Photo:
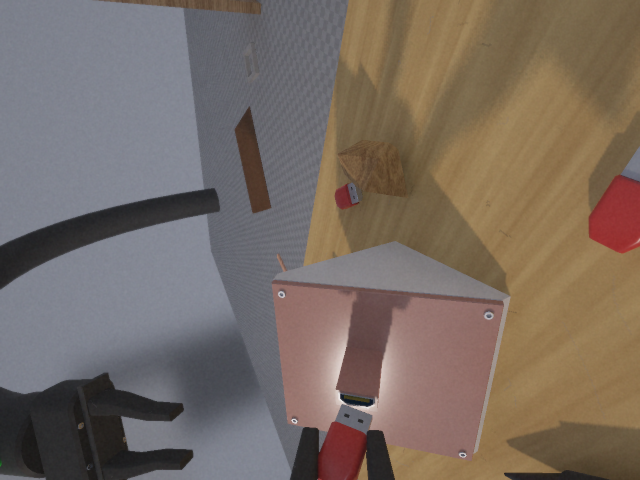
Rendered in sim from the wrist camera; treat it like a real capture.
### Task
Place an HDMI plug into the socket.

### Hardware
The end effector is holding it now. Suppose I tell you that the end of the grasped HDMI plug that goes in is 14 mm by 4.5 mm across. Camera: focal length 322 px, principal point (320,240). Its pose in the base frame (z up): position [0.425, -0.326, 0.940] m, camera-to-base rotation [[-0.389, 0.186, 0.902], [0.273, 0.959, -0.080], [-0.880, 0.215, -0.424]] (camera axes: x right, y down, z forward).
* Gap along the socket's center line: 3 mm
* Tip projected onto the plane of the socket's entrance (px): (358,406)
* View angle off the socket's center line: 49 degrees
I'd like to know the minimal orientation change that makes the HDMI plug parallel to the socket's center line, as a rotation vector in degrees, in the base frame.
[1, -14, 8]
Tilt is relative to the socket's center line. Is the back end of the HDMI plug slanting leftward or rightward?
It slants leftward.
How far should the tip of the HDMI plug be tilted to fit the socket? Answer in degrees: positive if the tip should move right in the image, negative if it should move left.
-10°
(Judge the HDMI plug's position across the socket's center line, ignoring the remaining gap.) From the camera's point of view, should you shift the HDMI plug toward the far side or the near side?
The near side
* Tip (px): (357,411)
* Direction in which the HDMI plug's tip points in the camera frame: [0.41, -0.53, 0.74]
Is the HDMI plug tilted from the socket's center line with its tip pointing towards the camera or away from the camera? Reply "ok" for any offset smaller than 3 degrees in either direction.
Towards
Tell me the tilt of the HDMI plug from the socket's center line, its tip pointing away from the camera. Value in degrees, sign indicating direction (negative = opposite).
-13
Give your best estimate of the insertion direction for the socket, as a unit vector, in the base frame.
[0.64, -0.37, -0.68]
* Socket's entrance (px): (356,400)
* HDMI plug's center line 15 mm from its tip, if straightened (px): (351,444)
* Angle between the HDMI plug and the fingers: 31 degrees
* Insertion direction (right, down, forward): [0.24, -0.38, 0.89]
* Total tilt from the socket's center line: 16 degrees
